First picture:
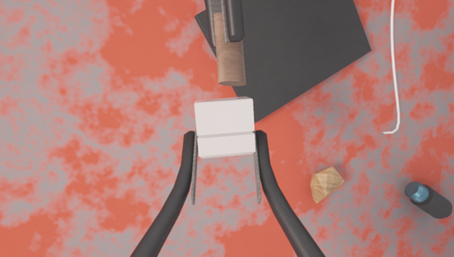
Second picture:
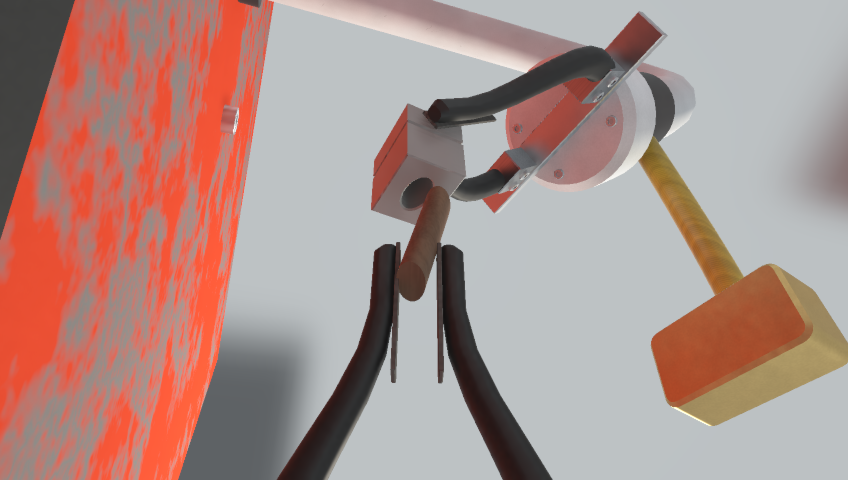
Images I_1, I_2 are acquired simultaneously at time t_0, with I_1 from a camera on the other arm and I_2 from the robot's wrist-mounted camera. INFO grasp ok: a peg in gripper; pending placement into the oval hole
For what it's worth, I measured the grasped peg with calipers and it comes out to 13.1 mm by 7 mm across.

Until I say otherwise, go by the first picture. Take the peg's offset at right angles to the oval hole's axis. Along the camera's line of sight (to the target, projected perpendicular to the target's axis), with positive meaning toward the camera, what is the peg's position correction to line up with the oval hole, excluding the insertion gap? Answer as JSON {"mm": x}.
{"mm": -4}
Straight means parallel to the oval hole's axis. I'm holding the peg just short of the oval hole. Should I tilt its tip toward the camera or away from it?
Away from the camera.
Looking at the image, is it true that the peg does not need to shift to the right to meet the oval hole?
Yes
